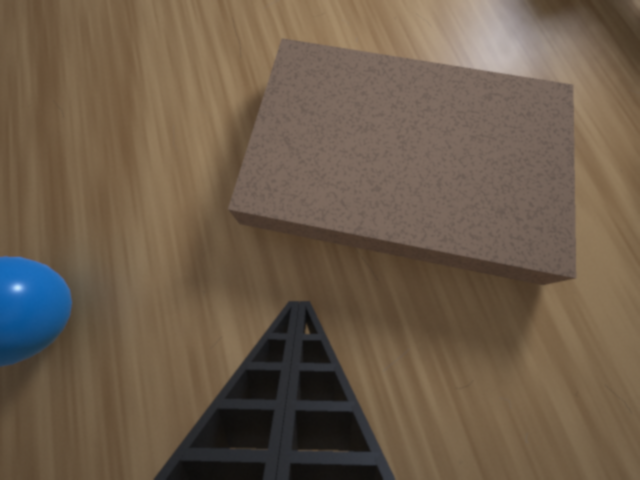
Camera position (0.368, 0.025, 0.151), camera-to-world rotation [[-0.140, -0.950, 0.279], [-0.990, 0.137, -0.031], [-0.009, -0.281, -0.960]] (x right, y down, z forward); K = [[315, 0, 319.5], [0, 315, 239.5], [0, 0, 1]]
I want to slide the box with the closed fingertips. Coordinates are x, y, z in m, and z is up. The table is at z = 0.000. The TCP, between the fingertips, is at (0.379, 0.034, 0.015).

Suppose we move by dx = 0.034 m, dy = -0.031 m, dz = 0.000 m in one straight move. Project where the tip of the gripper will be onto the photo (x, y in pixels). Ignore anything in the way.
(357, 224)

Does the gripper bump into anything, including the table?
Yes
